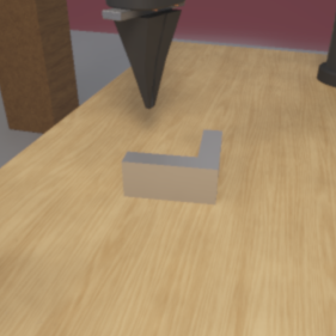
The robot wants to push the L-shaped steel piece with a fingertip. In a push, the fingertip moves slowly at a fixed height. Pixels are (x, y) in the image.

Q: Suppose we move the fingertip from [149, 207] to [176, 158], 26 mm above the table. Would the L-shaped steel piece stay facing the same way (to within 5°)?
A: No.
